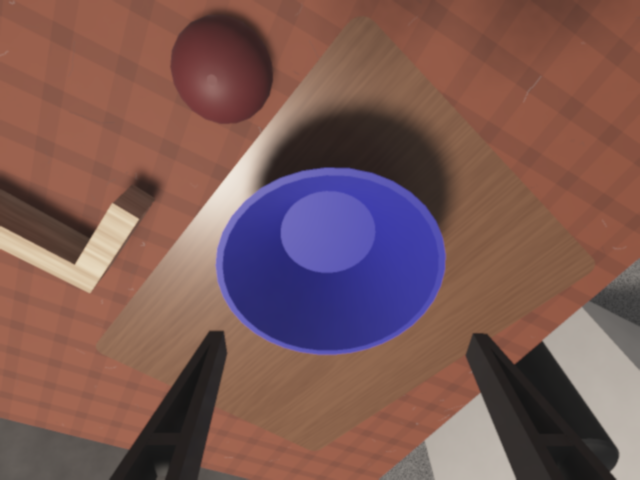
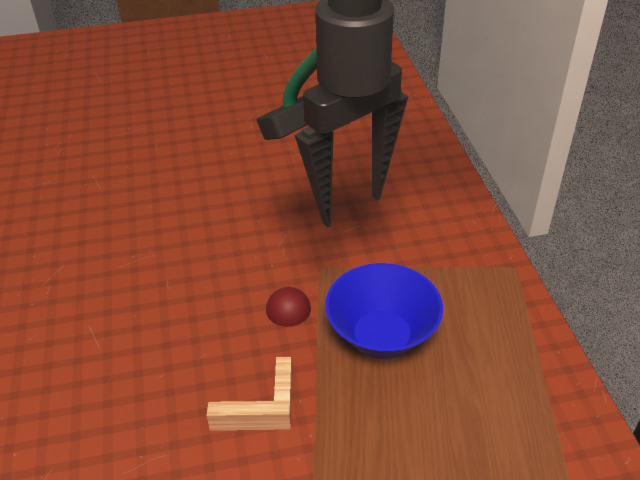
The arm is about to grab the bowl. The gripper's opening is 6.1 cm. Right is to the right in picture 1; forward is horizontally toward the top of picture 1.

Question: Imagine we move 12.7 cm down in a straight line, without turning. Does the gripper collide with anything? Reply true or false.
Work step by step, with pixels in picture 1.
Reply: Path of the gripper's tip: (348, 343) to (329, 165)
Height above the table: 14.5 cm to 1.8 cm
After 9.7 cm, a finger hits the bowl at (402, 196).
Answer: true
